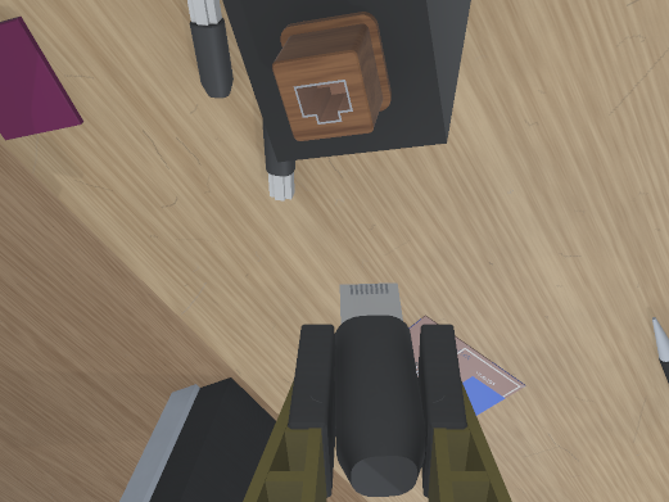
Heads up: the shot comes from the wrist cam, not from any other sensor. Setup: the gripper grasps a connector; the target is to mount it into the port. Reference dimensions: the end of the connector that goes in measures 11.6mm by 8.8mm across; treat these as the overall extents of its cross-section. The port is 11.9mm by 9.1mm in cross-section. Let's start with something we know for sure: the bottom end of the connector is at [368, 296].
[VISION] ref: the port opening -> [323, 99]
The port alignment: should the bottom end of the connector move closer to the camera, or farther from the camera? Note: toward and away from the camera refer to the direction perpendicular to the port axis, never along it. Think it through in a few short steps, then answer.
Tip at [368, 296], port at [323, 99]
Gap along the axis ≈ 49.7 mm
Pushed straight in, it lands at [400, 167]
Its miss has a component of 36.4 px farther from the camera
Scale that way ≈ 3.66 px/mm
Offset = 36.4 / 3.66 = 9.9 mm
=> closer
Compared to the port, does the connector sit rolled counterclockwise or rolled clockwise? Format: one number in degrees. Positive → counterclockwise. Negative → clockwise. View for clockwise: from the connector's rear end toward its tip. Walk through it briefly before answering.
Across its tip, its midline runs from [340, 297] to [397, 295]
Matched to the port, that would run from [341, 302] to [396, 290]
So it's rolled about 11° clockwise
=> -11
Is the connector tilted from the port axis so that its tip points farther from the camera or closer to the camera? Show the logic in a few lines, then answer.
Tip at [368, 296]
30 mm back along its center line: [377, 397]
If it were straight, that would be at [340, 410]
The difference has a component of 20.5 px closer to the camera
At about 3.7 px/mm, that's 20.5 / 3.7 = 5.5 mm
Its rear end leans asin(5.5 / 30) = 11° that way, so its tip points farther from the camera
=> farther
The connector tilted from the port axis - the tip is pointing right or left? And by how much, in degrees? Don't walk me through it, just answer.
9° left
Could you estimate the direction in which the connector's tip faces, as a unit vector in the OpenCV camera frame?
[-0.06, -0.63, 0.77]
